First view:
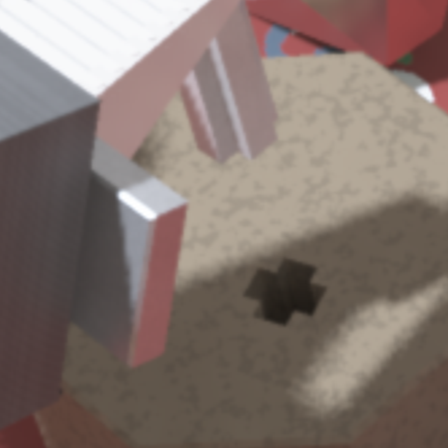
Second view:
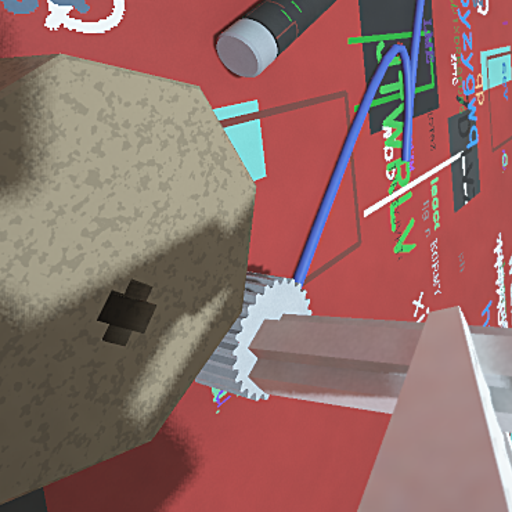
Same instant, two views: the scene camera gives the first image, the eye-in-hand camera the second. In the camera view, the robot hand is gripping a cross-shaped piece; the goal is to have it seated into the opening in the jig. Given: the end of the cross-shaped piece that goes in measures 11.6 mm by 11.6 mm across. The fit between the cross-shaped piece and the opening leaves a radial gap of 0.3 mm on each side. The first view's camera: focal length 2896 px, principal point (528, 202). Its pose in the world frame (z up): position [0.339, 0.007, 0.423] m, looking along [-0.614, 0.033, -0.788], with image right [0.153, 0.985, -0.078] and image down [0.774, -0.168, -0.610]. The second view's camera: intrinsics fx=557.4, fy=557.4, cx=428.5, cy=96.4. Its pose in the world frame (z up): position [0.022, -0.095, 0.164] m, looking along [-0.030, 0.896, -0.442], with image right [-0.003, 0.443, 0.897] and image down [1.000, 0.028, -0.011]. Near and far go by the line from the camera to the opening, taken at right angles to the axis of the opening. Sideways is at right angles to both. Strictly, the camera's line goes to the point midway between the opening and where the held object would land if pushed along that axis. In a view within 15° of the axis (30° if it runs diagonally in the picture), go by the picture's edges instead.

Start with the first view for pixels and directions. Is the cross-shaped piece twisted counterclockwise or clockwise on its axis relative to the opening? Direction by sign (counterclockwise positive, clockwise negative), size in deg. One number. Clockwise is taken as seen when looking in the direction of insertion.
-20
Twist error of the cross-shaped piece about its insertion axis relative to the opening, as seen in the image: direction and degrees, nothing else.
clockwise 20°
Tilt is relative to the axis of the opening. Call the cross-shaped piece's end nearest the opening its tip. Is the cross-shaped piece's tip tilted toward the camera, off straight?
Yes.
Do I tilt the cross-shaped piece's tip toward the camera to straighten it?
No.
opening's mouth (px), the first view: (285, 291)
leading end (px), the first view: (238, 134)
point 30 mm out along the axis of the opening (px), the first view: (256, 174)
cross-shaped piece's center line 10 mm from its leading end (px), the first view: (223, 84)
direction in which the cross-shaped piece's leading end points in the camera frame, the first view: [0.14, 0.70, 0.70]
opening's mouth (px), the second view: (128, 312)
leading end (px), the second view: (274, 352)
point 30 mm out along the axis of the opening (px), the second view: (236, 338)
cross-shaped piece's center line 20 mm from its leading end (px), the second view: (368, 362)
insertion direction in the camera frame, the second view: [-0.90, 0.01, 0.44]
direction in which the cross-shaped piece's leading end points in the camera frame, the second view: [-0.87, 0.14, 0.48]
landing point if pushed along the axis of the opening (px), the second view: (123, 314)
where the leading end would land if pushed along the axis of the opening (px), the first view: (278, 293)
